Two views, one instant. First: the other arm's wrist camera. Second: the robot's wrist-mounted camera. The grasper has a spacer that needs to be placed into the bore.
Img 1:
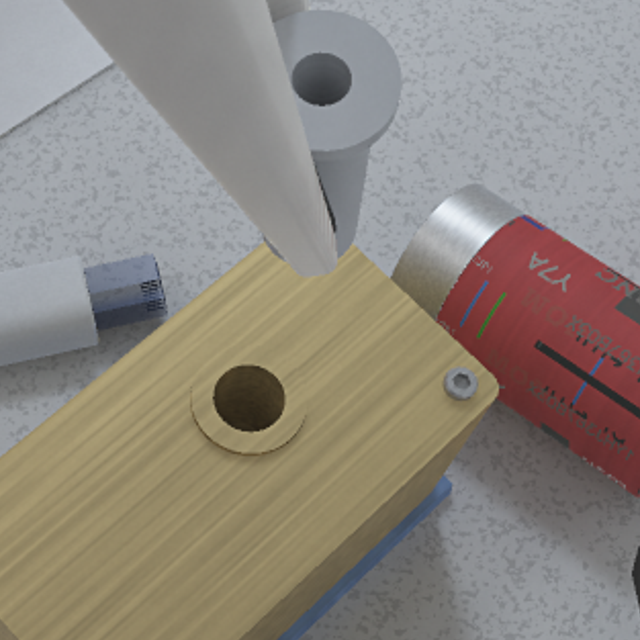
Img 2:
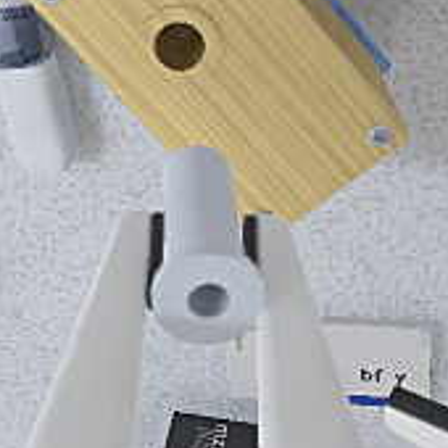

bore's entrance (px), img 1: (249, 398)
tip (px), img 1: (308, 222)
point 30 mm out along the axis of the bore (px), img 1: (271, 316)
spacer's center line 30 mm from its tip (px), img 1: (320, 87)
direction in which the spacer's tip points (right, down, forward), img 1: [0.00, 0.32, 0.95]
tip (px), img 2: (196, 175)
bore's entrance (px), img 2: (179, 46)
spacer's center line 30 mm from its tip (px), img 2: (207, 293)
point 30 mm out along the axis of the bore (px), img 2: (173, 94)
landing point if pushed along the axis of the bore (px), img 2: (202, 47)
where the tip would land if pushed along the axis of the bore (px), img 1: (250, 429)

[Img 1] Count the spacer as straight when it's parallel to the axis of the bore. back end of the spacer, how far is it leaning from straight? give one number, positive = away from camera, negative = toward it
-5.7°

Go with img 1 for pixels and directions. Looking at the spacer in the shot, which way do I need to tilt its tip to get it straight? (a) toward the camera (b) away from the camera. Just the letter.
a

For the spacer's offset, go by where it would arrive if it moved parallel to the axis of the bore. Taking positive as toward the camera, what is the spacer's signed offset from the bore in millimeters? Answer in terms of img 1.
+5.0 mm

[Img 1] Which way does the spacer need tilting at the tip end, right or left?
Left

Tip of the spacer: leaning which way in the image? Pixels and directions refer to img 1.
Right

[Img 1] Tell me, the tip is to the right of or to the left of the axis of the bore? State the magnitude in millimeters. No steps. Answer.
right, 1.4 mm

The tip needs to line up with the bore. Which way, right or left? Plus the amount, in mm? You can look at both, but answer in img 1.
left, 1.4 mm

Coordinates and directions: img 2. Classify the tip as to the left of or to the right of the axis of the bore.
right

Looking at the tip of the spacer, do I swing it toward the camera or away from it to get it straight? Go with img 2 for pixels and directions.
Away
